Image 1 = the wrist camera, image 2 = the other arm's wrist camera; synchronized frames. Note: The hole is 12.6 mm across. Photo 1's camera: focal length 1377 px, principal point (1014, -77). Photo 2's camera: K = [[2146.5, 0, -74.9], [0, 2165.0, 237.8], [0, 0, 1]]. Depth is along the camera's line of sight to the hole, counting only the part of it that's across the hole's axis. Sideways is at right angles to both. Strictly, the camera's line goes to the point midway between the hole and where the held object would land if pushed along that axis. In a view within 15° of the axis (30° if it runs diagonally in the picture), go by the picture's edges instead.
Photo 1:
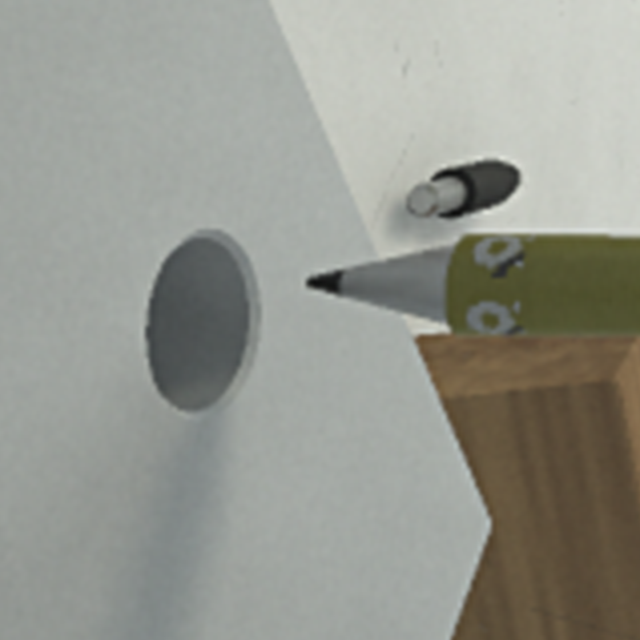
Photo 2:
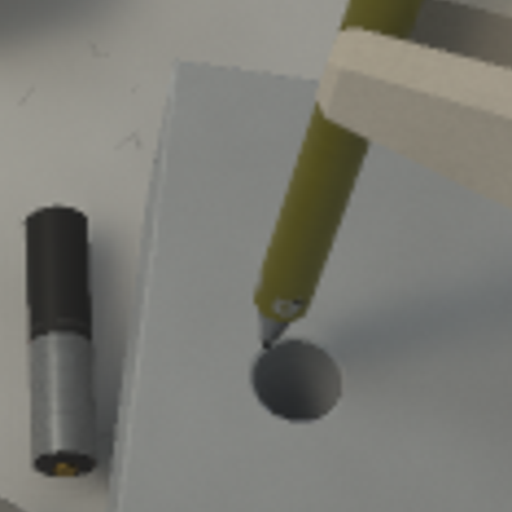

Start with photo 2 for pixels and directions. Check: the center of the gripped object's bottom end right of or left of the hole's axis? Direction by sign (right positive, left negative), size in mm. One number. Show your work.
Leading end at (264, 347), hole at (298, 379)
Gap along the axis ≈ 4.6 mm
Pushed straight in, it lands at (259, 361)
Its miss has a component of 42.1 px left
Scale that way ≈ 7.16 px/mm
Offset = 42.1 / 7.16 = 5.9 mm
Answer: -5.9
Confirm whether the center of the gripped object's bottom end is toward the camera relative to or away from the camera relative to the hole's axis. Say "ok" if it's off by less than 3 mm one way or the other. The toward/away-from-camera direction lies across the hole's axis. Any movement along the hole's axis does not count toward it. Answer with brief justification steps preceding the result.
Photo 2: leading end at (264, 347), hole at (298, 379)
Photo 1: leading end at (308, 282), hole at (207, 322)
Let g be the gap along the axis, d the offset away from photo 2's camera, and s the offset to the right in photo 2
s ≈ -5.9 mm
In photo 2 it looks 2.4 mm out along the axis: 0.45 g + 0.89 d + 0.02 s = 2.4
In photo 1 it looks 6.8 mm out along the axis: 0.84 g + 0.24 d - 0.48 s = 6.8
Solving: g = 4.6 mm, d = 0.5 mm
Answer: ok
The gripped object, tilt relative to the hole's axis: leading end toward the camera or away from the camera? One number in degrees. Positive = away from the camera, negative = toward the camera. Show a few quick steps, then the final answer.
If it were straight, the gripped object would be seen about 27° from end-on
It's seen about 35° from end-on
Its back end leans 35 - 27 = 8° away from the camera, so its leading end points toward the camera
Answer: -8
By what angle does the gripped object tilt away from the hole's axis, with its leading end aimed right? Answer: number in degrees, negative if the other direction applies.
0
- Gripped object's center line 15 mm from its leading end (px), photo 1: (499, 284)
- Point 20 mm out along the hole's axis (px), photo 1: (470, 293)
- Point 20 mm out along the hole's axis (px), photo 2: (322, 315)
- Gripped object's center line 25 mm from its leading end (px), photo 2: (300, 243)
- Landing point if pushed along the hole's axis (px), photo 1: (250, 288)
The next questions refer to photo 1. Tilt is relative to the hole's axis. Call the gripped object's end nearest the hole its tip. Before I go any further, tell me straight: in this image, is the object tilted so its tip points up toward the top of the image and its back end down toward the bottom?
Yes
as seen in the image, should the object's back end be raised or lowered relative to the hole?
it should be raised.
